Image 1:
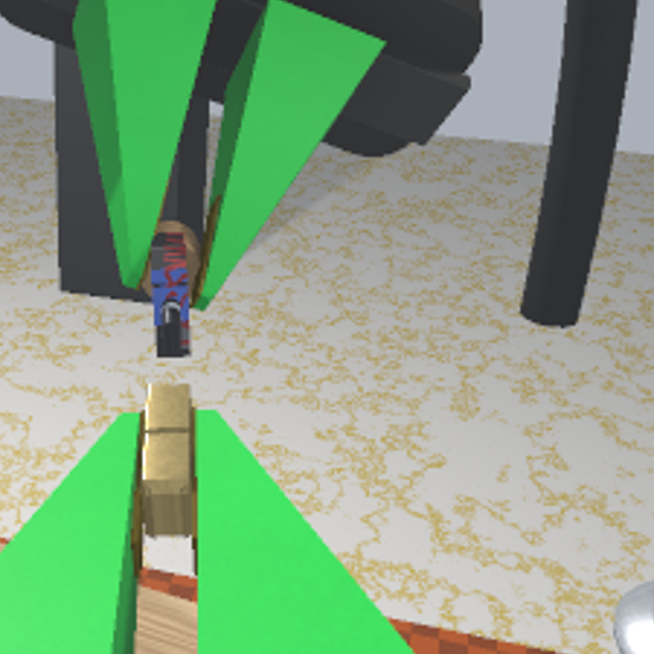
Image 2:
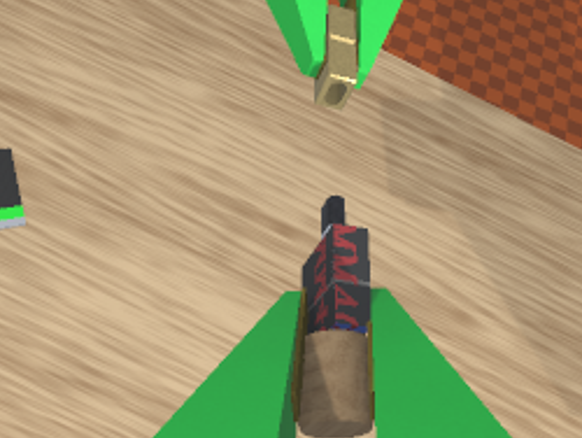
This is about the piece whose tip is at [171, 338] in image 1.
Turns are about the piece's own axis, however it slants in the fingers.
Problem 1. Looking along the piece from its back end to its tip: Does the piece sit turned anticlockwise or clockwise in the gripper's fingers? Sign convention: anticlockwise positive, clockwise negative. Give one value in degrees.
-23.5

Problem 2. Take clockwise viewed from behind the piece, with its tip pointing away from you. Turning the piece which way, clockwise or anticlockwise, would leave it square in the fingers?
anticlockwise

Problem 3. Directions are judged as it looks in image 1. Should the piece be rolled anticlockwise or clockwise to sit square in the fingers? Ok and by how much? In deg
23.5° clockwise
